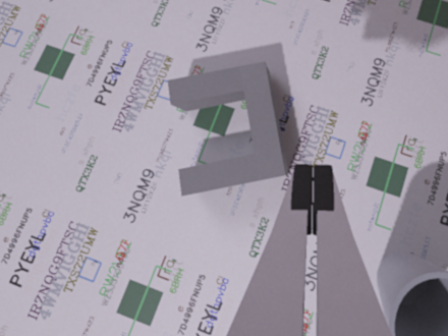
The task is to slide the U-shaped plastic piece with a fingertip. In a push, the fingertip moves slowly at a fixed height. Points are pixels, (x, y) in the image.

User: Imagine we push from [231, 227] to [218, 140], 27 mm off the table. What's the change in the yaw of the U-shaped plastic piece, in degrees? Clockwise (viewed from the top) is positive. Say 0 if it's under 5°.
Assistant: 17
